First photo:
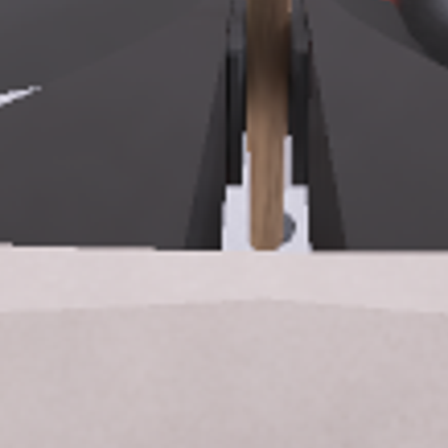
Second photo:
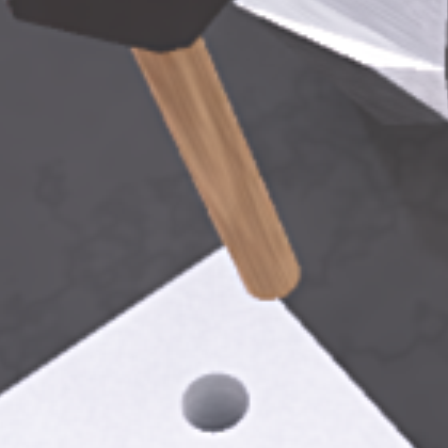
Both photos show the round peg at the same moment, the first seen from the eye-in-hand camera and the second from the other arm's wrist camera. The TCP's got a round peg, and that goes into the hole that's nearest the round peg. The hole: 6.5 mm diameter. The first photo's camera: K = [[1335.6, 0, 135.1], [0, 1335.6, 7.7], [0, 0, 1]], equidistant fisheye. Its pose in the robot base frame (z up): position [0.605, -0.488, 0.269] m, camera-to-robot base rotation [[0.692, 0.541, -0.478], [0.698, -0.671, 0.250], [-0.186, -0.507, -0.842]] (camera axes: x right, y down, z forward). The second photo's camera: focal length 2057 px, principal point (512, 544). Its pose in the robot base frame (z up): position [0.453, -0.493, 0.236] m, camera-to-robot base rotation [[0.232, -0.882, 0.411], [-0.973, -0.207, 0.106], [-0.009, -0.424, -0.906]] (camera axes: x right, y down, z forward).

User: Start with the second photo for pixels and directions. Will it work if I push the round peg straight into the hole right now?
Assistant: Not yet. Tilt the round peg's top 7° right and 4° towards the camera, pivoting on its tip. Shift the round peg 0.8 cm left and 0.2 cm towards the camera. Then slide it straight in.
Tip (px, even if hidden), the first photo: (265, 240)
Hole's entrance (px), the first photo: (275, 227)
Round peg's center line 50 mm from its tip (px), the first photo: (268, 48)
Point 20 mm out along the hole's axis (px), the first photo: (263, 179)
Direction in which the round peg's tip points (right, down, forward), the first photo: [0.08, 0.60, 0.80]
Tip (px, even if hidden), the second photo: (273, 280)
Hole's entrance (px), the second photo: (215, 402)
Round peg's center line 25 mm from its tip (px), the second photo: (191, 97)
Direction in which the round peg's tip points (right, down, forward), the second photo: [0.15, 0.45, 0.88]
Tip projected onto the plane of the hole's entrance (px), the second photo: (291, 367)
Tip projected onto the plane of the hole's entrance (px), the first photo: (274, 273)

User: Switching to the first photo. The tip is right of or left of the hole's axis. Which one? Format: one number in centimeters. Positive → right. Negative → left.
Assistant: -0.2

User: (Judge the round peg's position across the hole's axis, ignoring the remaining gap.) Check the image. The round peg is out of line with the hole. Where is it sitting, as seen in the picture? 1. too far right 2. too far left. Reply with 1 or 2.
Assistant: 2
